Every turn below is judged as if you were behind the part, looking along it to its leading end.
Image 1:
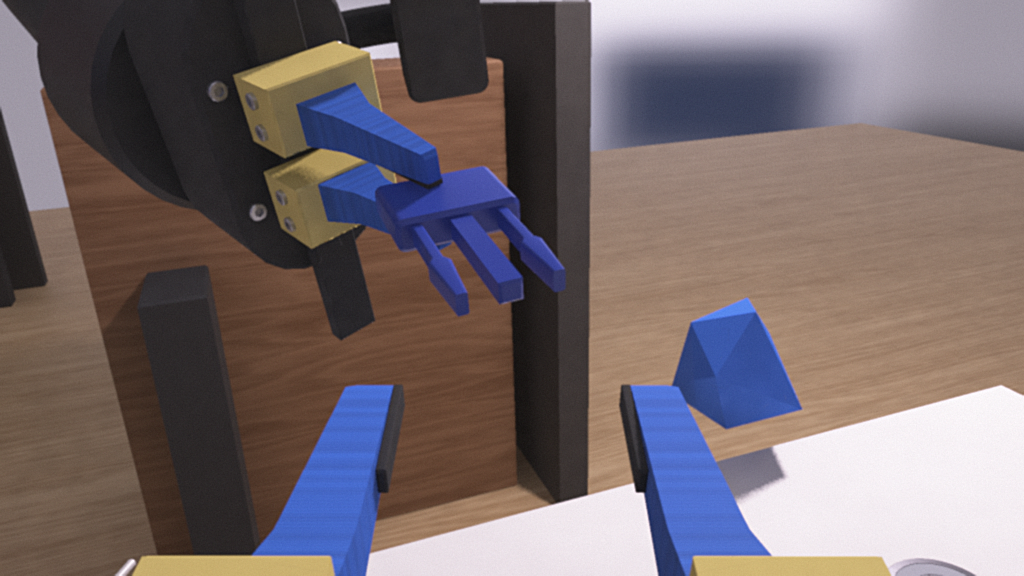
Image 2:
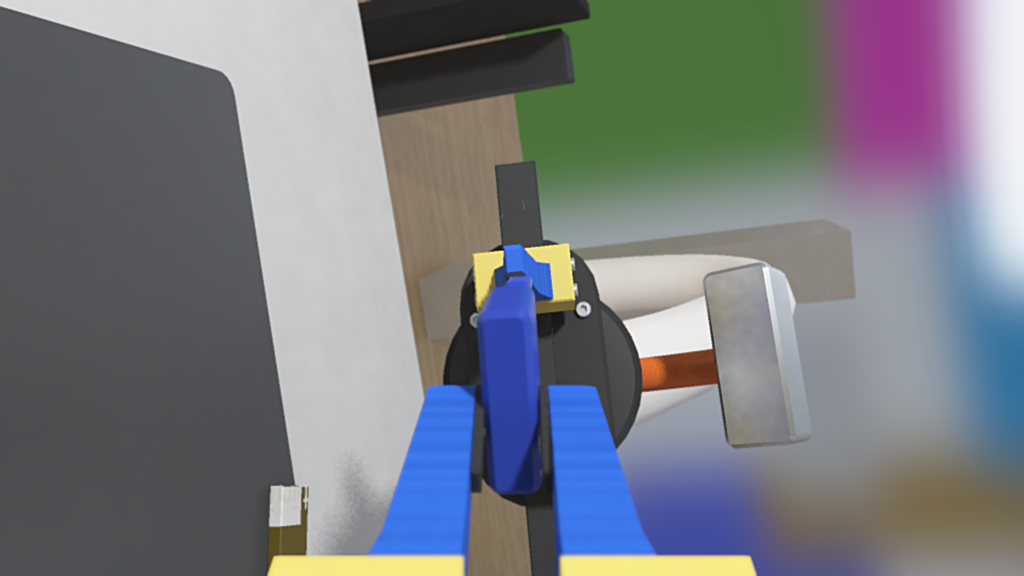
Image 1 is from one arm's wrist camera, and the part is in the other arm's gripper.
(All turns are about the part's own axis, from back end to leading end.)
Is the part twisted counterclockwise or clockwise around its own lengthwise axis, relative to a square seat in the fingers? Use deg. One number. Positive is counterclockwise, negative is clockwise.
4

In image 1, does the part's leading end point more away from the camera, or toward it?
Toward

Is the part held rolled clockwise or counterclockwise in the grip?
Counterclockwise
